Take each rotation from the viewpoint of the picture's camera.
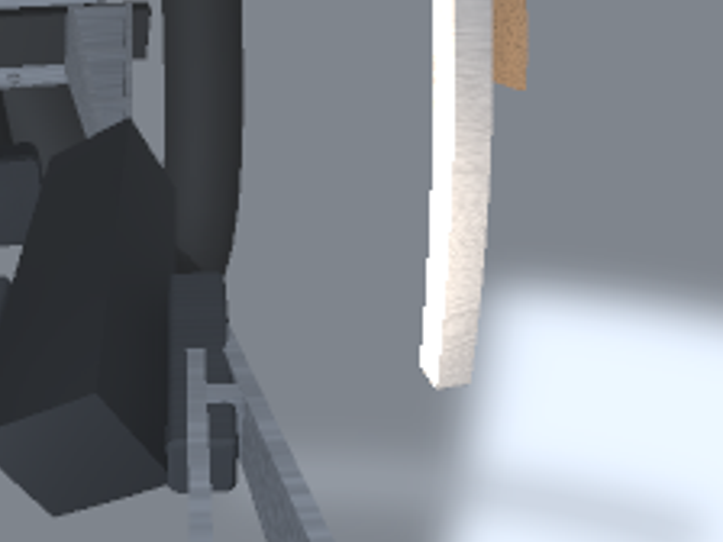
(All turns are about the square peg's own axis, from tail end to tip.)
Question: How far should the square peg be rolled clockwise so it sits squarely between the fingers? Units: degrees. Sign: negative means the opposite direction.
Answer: 27
